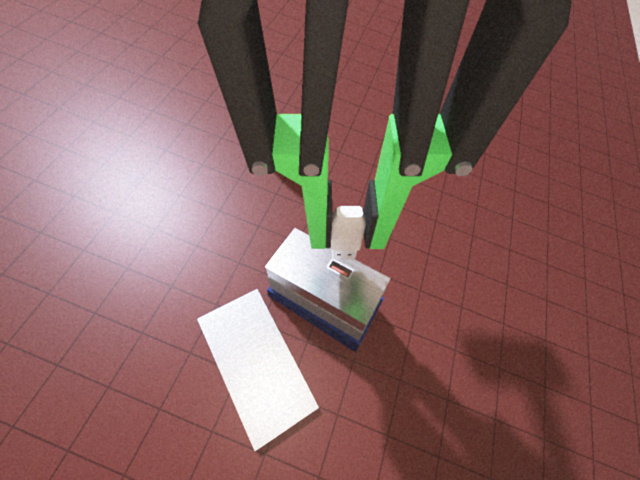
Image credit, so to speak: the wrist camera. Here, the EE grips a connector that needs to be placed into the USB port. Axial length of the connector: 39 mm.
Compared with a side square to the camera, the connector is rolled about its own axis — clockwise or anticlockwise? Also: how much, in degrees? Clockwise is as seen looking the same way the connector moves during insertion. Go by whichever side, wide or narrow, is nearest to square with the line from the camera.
Anticlockwise, 9°
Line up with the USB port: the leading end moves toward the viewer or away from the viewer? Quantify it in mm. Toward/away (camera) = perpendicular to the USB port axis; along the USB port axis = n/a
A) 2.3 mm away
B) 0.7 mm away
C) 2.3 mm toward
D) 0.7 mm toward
C
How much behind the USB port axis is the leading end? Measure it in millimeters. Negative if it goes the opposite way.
2.3
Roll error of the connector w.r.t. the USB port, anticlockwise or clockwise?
Anticlockwise
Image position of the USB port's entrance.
(340, 268)
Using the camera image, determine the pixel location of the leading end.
(343, 256)
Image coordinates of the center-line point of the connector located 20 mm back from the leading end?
(346, 235)
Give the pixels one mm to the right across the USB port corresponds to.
1.8
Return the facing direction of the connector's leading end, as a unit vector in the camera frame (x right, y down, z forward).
[0.00, 0.51, 0.86]
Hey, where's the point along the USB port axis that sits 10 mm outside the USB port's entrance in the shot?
(341, 260)
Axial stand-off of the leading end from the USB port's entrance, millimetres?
10.9 mm
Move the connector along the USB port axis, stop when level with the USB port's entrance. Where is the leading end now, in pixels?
(341, 265)
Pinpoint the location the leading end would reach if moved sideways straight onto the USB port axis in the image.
(341, 259)
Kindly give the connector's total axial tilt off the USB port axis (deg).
1°
